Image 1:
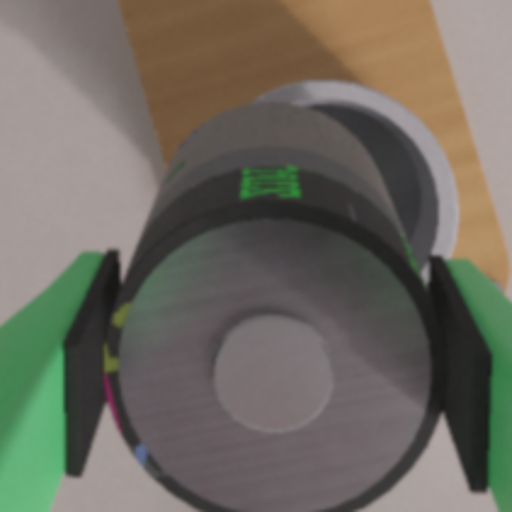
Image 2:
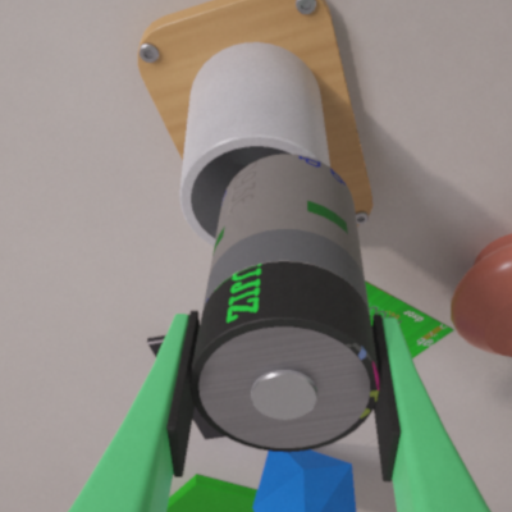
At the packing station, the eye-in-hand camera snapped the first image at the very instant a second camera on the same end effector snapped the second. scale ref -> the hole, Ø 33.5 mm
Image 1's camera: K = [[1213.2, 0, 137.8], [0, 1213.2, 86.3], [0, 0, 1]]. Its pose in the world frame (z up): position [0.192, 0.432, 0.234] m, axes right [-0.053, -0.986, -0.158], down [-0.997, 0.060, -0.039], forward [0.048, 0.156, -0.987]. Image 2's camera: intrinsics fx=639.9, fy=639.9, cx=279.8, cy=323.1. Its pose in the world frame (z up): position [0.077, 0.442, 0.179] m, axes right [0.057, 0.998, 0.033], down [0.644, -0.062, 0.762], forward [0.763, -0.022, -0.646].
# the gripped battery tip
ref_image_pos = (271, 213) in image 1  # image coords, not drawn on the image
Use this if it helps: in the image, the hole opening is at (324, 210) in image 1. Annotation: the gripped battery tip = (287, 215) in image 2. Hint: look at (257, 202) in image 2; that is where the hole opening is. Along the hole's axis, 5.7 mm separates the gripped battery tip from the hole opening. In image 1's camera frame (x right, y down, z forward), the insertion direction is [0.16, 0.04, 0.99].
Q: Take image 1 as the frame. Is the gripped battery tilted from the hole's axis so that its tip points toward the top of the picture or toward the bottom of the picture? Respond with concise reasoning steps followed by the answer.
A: Tip at (271, 213)
50 mm back along its center line: (272, 330)
If it were straight, that would be at (246, 244)
The difference has a component of 87.2 px toward the bottom of the picture
At about 9.64 px/mm, that's 87.2 / 9.64 = 9.0 mm
Its tail end leans asin(9.0 / 50) = 10° that way, so its tip points toward the top of the picture
So: Up
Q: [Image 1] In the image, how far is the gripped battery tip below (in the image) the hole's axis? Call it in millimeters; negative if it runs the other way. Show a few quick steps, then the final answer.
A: Tip at (271, 213), hole at (324, 210)
Gap along the axis ≈ 5.7 mm
Pushed straight in, it lands at (273, 210)
Its miss has a component of 1.2 px toward the bottom of the picture
Scale that way ≈ 6.73 px/mm
Offset = 1.2 / 6.73 = 0.2 mm
So: 0.2
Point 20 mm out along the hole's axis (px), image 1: (322, 219)
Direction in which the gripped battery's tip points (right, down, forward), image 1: [0.11, -0.14, 0.98]
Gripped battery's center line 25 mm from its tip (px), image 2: (286, 273)
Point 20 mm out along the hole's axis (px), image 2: (258, 257)
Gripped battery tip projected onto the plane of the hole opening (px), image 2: (287, 201)
